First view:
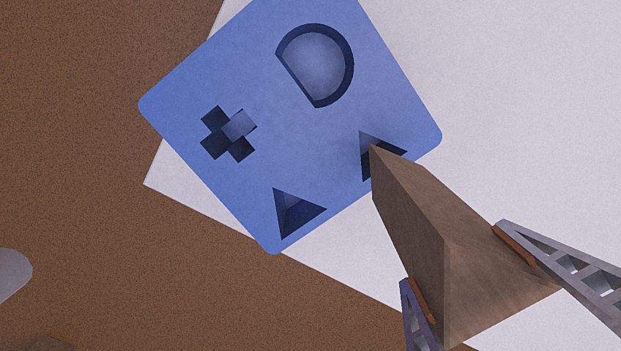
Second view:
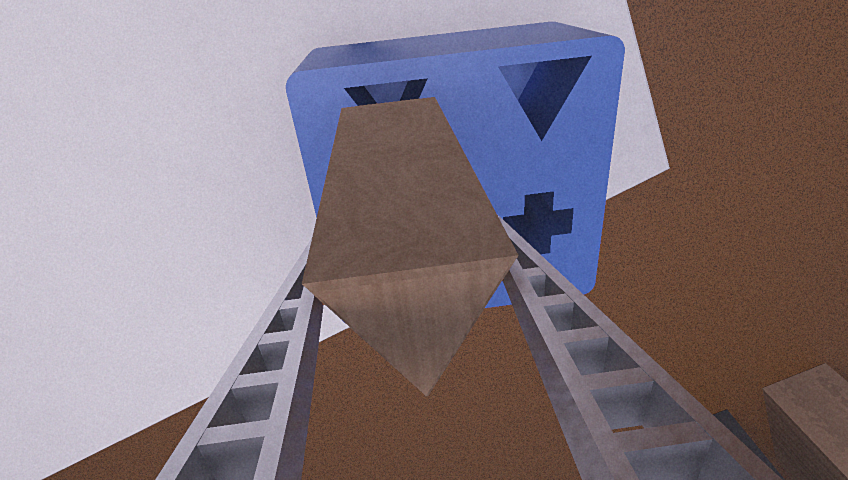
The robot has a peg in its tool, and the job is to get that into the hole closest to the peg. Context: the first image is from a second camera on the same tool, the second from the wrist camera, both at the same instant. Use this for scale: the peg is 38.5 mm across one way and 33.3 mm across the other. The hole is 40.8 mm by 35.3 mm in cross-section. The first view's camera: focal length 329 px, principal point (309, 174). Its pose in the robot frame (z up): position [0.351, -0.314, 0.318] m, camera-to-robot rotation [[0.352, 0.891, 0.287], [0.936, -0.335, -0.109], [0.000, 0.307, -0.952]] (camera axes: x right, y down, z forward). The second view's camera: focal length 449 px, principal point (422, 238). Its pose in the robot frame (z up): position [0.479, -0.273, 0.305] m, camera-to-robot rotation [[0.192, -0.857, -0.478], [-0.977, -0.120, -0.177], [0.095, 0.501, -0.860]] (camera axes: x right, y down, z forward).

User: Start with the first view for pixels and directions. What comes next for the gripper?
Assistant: It's lined up and straight, so push it straight in.
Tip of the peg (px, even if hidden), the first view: (387, 169)
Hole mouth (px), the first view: (376, 155)
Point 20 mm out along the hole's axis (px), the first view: (382, 162)
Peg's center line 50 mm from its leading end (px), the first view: (409, 198)
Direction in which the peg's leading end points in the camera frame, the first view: [0.00, -0.31, 0.95]
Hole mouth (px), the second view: (389, 107)
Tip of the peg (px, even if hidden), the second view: (391, 128)
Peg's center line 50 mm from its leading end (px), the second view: (397, 172)
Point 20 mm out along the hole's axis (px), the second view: (390, 118)
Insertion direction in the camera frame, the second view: [-0.09, -0.50, 0.86]
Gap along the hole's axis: 35.5 mm
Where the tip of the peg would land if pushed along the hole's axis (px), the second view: (389, 107)
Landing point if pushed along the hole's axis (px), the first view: (376, 155)
